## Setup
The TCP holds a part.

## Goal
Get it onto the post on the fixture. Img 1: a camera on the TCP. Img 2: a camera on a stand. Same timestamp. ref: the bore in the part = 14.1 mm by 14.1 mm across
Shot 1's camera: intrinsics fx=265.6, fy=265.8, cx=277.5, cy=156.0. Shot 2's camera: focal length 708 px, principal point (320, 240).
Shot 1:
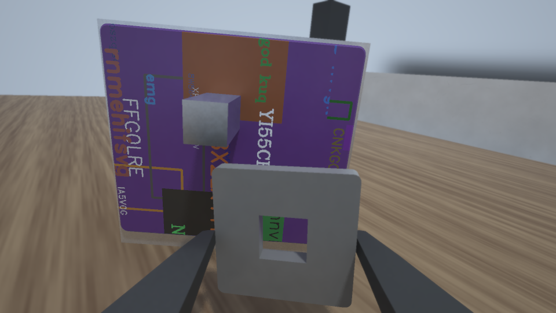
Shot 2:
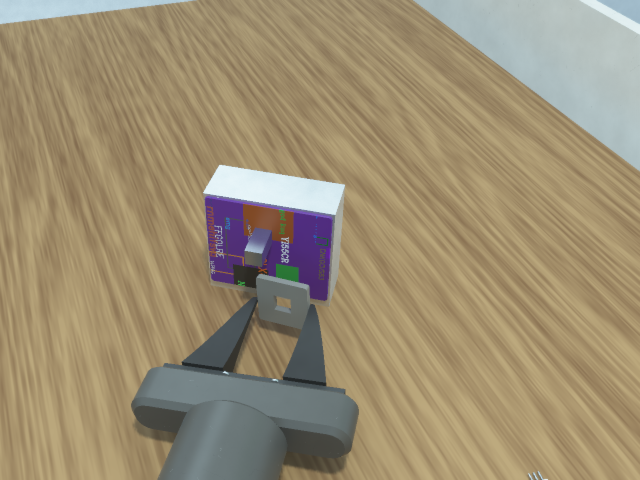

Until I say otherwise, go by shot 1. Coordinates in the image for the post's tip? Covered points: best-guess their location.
(205, 124)
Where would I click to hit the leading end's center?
(285, 230)
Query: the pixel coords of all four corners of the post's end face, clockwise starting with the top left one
(182, 99), (228, 103), (226, 147), (183, 143)
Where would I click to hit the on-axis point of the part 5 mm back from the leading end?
(282, 238)
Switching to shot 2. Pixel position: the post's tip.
(253, 258)
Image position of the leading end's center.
(285, 300)
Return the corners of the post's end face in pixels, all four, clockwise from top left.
(244, 250), (261, 253), (262, 267), (244, 264)
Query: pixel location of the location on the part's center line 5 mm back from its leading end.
(282, 304)
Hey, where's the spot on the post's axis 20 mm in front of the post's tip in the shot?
(245, 276)
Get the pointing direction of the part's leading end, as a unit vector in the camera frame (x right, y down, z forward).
[0.36, -0.54, 0.76]
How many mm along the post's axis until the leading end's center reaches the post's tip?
7 mm
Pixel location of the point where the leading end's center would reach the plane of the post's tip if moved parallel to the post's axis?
(287, 293)
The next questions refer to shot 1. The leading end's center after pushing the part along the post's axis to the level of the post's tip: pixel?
(284, 218)
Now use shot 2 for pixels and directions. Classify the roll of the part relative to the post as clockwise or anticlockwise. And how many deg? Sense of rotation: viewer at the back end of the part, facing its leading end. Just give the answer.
5° anticlockwise
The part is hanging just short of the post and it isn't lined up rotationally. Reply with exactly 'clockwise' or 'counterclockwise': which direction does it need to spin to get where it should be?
clockwise
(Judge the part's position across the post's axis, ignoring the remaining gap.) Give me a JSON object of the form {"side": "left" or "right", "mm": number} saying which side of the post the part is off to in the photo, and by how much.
{"side": "right", "mm": 34}
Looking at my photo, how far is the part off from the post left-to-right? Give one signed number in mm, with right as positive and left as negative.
+34 mm
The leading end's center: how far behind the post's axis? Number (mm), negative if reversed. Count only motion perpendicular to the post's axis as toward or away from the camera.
+21
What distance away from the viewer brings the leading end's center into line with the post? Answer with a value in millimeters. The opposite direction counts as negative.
-21
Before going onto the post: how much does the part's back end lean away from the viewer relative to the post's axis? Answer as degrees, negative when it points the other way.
-1
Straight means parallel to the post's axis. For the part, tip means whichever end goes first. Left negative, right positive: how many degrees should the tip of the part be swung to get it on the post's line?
-10°
